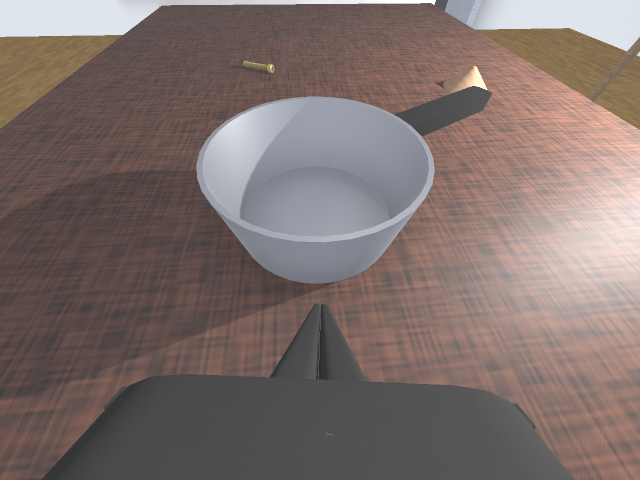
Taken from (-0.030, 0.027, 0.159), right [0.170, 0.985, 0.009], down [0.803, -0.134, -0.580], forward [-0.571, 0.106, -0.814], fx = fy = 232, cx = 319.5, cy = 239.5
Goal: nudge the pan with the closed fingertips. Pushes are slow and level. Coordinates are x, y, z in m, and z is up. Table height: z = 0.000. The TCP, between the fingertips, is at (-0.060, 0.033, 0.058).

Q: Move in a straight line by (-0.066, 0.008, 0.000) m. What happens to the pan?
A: It slides along with almost no turn.
